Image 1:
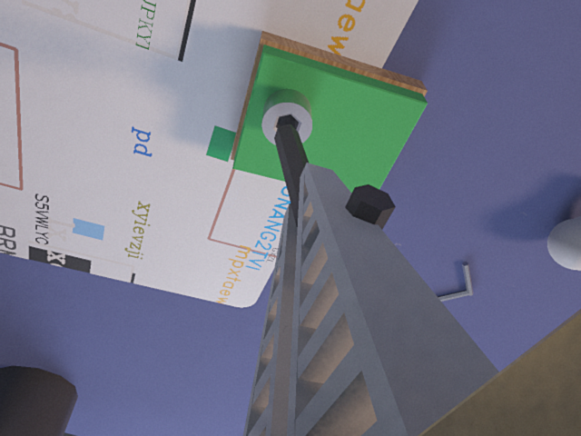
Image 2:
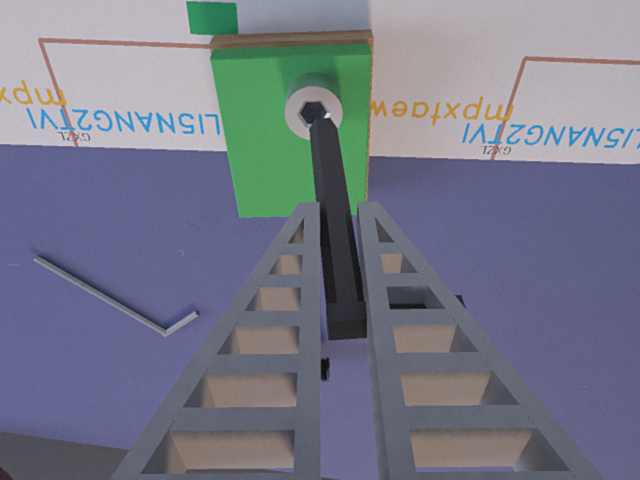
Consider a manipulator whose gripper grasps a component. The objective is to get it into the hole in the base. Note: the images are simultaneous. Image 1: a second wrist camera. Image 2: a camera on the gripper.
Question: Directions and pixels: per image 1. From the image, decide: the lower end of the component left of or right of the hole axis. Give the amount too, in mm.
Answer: 0 mm
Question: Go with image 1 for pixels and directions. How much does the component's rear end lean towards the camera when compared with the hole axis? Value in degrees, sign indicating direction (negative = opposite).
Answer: 1
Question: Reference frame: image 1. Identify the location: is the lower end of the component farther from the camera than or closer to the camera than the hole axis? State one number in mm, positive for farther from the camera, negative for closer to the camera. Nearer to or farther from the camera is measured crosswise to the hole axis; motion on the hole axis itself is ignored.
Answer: -3
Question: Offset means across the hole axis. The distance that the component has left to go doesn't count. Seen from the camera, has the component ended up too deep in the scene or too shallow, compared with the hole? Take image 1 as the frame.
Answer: Too shallow
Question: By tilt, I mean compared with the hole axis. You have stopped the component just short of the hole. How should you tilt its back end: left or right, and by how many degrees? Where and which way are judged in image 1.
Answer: Left, 9°
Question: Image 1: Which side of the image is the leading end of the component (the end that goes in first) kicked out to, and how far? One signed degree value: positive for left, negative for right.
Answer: 9°
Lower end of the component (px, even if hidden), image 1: (285,134)
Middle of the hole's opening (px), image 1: (287,125)
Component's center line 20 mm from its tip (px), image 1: (296,168)
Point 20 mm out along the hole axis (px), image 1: (287,158)
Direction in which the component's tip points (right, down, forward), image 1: [-0.15, -0.63, 0.76]
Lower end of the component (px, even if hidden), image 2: (323,127)
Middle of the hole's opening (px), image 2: (313,114)
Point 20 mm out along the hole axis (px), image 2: (313,148)
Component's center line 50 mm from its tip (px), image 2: (341,268)
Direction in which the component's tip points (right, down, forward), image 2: [-0.07, -0.75, 0.65]
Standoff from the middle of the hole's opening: 11 mm
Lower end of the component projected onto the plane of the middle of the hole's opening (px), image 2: (322,110)
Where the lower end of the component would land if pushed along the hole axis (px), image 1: (286,117)
